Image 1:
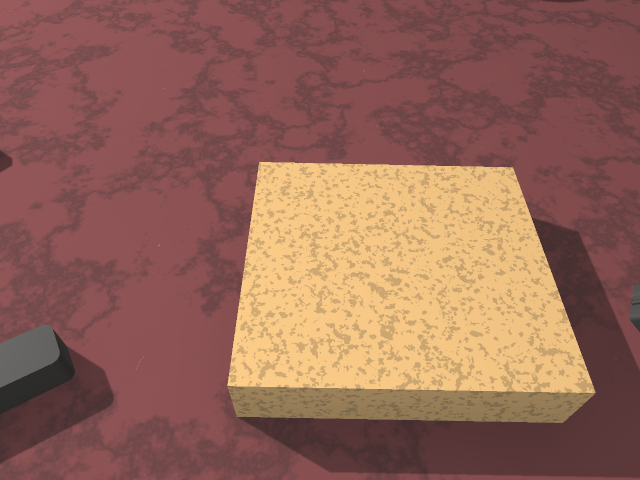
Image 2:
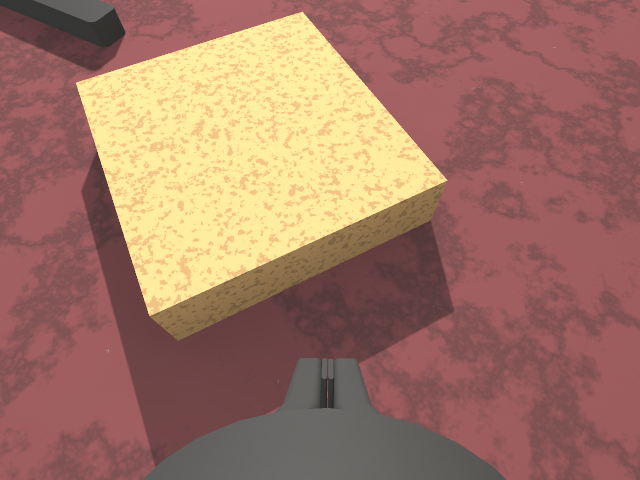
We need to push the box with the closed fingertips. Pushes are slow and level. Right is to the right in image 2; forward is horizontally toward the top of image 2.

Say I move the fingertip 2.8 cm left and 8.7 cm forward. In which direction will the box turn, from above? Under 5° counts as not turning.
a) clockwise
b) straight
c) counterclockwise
b

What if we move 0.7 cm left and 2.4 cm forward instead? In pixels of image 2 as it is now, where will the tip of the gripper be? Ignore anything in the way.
[310, 316]

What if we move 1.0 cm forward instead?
[327, 353]

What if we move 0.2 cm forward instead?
[327, 375]

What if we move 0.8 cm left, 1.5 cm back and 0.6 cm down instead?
[305, 428]

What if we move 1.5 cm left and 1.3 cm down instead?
[288, 388]

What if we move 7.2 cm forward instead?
[326, 214]

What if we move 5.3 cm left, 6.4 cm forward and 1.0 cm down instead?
[212, 241]
